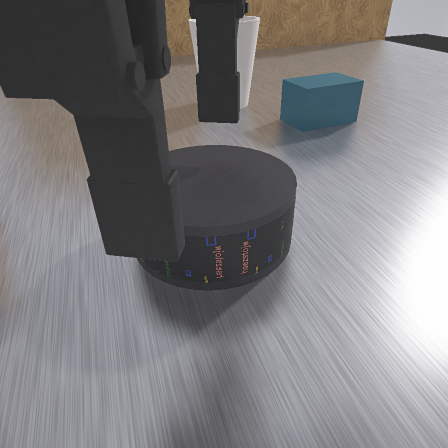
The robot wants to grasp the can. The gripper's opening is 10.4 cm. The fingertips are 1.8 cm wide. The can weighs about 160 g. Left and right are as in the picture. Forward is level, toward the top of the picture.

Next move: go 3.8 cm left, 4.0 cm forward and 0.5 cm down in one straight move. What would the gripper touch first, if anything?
Nothing
